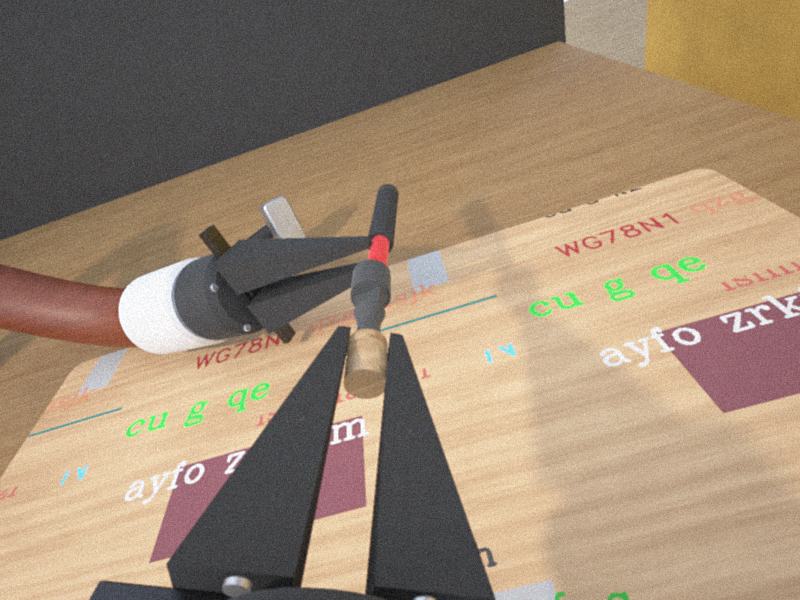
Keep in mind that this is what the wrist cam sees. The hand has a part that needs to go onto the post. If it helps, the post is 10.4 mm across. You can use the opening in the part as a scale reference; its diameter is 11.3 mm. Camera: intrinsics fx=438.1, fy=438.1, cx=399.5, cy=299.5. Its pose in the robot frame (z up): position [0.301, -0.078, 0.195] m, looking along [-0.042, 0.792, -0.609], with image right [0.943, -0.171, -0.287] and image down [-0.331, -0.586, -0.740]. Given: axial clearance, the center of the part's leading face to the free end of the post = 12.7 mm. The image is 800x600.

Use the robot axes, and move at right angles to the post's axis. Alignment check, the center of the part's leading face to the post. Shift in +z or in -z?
-z
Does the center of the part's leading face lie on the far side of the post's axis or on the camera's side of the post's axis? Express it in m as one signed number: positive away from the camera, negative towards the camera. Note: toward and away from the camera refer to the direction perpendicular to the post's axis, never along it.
-0.0013
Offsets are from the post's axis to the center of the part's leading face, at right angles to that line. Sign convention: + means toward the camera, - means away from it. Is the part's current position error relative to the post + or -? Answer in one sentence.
The error is +.
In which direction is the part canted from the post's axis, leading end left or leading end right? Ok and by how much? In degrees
left, 3°
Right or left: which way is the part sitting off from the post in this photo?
left
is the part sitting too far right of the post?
no
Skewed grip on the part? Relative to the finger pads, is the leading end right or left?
left
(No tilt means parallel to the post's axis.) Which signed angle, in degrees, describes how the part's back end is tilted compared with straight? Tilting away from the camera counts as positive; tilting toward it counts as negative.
+3°
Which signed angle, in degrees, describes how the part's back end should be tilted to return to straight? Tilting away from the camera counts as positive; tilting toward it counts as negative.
-3°
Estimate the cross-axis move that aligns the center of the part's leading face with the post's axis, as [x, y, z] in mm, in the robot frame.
[0.9, -0.4, -1.9]
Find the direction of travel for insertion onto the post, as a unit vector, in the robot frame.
[0.17, 0.98, -0.12]
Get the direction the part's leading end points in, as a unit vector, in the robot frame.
[0.15, 0.99, -0.04]
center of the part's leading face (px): (371, 274)
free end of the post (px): (376, 265)
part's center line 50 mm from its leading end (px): (367, 342)
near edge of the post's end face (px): (378, 257)
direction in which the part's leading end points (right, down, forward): [-0.02, -0.60, 0.80]
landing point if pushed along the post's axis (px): (373, 263)
